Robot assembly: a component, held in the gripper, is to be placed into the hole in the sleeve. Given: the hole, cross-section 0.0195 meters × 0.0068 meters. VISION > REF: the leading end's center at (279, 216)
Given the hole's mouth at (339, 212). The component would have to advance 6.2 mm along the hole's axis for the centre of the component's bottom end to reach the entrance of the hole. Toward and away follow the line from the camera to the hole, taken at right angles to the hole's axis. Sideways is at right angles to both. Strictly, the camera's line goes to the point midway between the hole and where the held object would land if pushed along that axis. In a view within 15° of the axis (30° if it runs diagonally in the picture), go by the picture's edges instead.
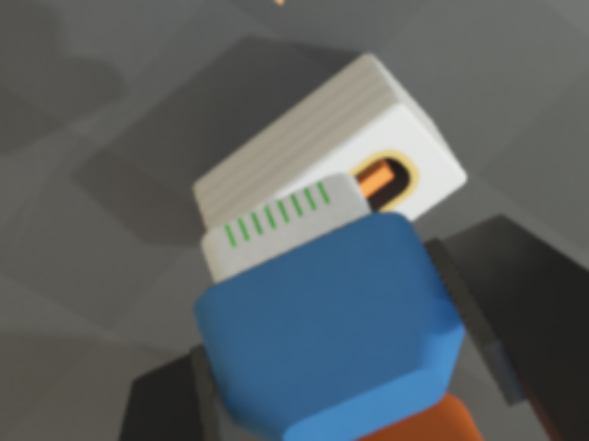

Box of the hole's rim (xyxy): [268, 157, 411, 265]
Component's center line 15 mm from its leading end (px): (321, 314)
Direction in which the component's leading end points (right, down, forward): [-0.21, -0.68, 0.70]
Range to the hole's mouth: 18.0 cm
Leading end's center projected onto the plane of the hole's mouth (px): (266, 185)
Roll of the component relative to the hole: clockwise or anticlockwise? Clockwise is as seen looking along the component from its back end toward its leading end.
Clockwise
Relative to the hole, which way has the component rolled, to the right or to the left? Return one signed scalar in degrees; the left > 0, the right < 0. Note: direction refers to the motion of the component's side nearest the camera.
-14
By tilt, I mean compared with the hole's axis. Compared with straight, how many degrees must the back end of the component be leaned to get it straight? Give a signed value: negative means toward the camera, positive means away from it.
-11°
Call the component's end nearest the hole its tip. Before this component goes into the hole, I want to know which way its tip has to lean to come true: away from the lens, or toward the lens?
Away from the lens
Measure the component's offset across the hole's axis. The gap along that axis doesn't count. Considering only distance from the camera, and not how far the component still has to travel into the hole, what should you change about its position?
Move it farther from the camera
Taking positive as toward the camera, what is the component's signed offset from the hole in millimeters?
+8.3 mm
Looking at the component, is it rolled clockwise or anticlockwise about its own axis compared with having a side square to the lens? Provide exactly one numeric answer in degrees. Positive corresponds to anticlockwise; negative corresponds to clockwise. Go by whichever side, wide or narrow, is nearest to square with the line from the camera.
3
